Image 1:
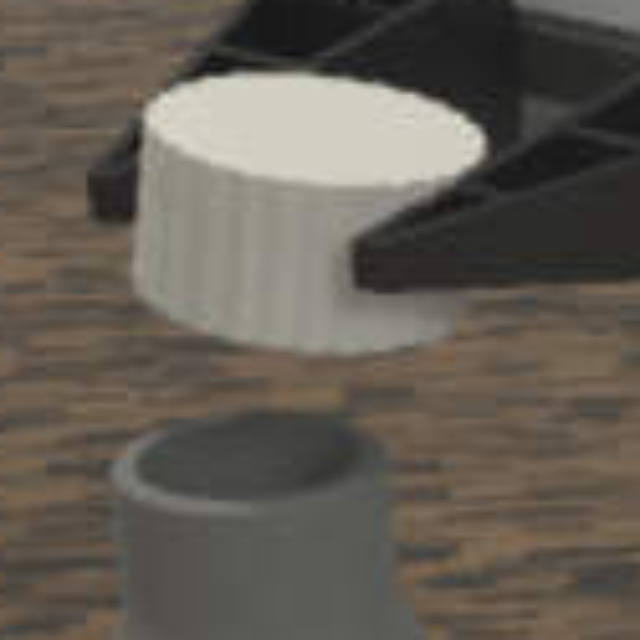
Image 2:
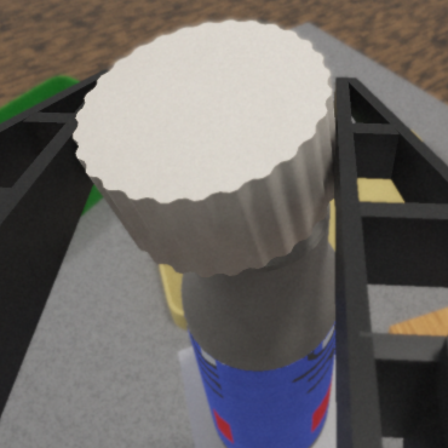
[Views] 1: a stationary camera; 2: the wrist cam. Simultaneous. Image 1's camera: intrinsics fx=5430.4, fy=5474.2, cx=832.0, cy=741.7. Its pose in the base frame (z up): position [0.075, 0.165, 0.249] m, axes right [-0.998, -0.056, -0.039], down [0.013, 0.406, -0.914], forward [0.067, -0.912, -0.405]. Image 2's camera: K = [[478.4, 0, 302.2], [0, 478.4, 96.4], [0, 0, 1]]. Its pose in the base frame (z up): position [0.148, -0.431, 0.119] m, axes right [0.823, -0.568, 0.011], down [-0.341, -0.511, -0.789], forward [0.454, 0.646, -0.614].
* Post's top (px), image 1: (248, 457)
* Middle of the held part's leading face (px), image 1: (302, 291)
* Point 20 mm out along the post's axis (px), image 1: (233, 279)
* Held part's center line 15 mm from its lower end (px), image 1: (314, 157)
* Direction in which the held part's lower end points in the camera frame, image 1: [-0.12, 0.91, 0.41]
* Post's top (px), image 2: (256, 204)
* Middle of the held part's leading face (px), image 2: (231, 173)
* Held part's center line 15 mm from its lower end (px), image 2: (209, 109)
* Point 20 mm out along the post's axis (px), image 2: (251, 129)
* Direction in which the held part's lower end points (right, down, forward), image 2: [0.12, 0.72, 0.68]
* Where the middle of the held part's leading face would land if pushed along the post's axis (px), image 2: (238, 235)
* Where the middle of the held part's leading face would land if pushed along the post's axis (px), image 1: (315, 441)

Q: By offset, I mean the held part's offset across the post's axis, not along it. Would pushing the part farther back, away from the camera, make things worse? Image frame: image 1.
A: Yes

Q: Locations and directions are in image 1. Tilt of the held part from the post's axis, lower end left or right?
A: Left

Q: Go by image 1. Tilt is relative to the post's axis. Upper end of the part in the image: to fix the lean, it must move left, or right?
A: left

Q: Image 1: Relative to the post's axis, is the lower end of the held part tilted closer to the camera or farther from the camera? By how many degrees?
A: Farther, 1 degree

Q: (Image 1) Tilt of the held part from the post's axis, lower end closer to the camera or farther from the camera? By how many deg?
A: Farther, 1 degree

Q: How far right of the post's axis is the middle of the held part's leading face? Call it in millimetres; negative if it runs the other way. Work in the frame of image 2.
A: -4.0

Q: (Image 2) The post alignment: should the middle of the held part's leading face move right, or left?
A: Right
